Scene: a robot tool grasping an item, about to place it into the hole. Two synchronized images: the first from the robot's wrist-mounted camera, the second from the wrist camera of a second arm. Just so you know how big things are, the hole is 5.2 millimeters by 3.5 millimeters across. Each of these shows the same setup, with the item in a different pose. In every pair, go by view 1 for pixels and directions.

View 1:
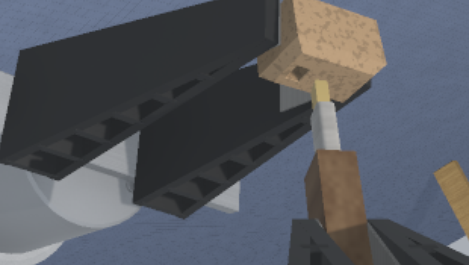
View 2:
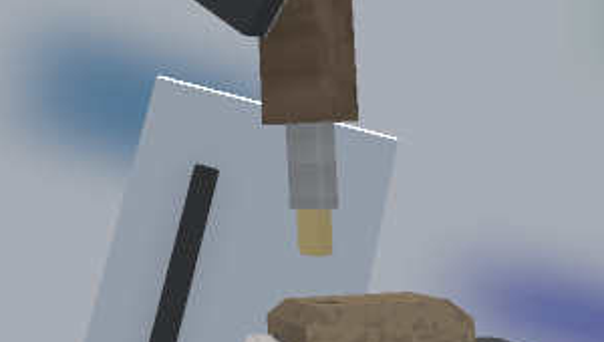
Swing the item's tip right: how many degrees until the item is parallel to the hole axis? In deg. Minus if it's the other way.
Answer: -1

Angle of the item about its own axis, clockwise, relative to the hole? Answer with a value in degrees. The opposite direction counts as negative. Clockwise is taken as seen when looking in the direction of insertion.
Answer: -22
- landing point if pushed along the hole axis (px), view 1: [315, 62]

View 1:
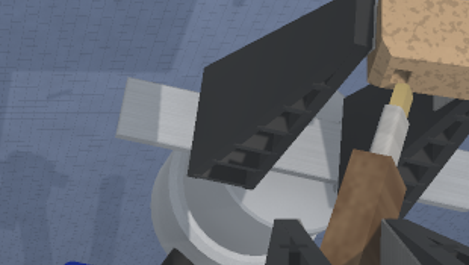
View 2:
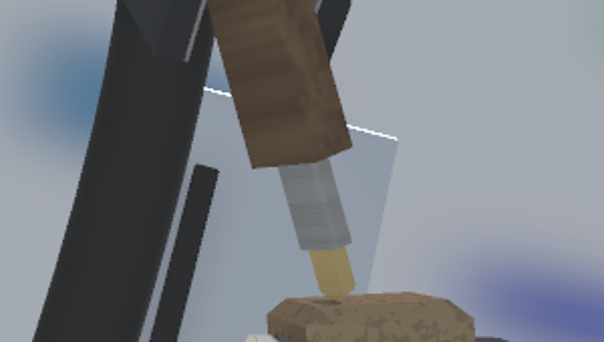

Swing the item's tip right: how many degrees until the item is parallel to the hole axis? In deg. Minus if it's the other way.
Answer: -15

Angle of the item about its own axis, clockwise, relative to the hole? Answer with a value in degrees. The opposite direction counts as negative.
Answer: -25
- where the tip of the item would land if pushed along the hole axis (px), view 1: [405, 82]
